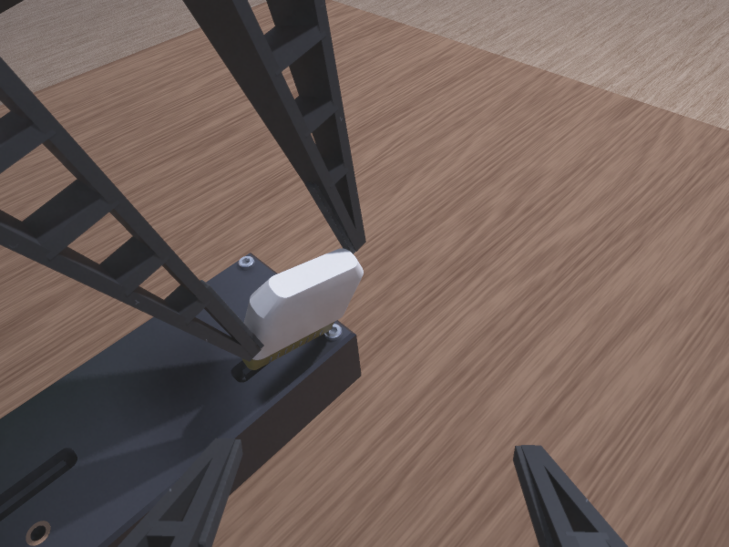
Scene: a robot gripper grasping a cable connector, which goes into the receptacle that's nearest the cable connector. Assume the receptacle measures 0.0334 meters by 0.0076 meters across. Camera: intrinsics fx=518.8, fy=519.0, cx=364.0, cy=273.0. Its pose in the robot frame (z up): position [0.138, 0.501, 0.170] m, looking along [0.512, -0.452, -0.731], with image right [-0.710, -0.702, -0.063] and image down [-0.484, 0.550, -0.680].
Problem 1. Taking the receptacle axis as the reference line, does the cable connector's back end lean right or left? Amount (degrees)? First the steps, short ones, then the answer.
Leading end at (288, 341)
30 mm back along its center line: (310, 284)
If it were straight, that would be at (270, 278)
The difference has a component of 35.8 px right
At about 3.6 px/mm, that's 35.8 / 3.6 = 9.9 mm
Its back end leans asin(9.9 / 30) = 19° that way, so its leading end points left
Final answer: 19 degrees right

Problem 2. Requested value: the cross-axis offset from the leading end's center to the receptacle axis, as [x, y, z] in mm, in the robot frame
[6.7, 2.1, 0.0]

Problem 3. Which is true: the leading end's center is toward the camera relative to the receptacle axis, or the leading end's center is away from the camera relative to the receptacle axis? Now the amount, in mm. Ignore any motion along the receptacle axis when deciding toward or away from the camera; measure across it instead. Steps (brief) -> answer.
Leading end at (288, 341), receptacle at (275, 346)
Gap along the axis ≈ 7.3 mm
Pushed straight in, it lands at (292, 353)
Its miss has a component of 12.4 px toward the camera
Scale that way ≈ 2.41 px/mm
Offset = 12.4 / 2.41 = 5.1 mm
Final answer: 5.1 mm toward

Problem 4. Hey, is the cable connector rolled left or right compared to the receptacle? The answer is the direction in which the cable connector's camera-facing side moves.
left

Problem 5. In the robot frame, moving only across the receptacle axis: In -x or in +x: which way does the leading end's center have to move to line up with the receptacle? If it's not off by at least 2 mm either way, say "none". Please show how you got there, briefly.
Move right ≈ -4.8 mm, along [-0.43, -0.90, 0.00]
Move away from the camera ≈ 5.1 mm, along [0.90, -0.43, 0.00]
x: -4.8 × -0.43 + 5.1 × 0.9 = 6.7 mm
Final answer: +x

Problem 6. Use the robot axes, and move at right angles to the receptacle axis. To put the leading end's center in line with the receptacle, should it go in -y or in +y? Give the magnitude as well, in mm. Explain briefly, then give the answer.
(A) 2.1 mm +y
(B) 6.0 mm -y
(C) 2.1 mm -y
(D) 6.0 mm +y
Move right ≈ -4.8 mm, along [-0.43, -0.90, 0.00]
Move away from the camera ≈ 5.1 mm, along [0.90, -0.43, 0.00]
y: -4.8 × -0.9 + 5.1 × -0.43 = 2.1 mm
Final answer: A

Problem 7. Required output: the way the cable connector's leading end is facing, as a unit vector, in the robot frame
[0.29, 0.23, -0.93]

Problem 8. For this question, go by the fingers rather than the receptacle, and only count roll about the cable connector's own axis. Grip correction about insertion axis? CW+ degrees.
-12°

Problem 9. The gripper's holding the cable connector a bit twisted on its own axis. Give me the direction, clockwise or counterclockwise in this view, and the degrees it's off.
Clockwise, 12°

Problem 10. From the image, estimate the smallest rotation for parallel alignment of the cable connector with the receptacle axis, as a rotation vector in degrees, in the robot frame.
[-14, 17, 0]

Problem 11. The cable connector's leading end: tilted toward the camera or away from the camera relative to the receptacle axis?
away

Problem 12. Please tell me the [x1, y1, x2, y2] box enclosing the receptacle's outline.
[231, 314, 316, 382]

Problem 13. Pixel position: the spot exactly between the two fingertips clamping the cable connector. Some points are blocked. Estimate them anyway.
(306, 296)

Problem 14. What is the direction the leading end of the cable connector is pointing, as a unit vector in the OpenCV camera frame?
[-0.31, 0.62, 0.72]

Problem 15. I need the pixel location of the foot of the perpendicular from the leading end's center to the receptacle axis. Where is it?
(270, 333)
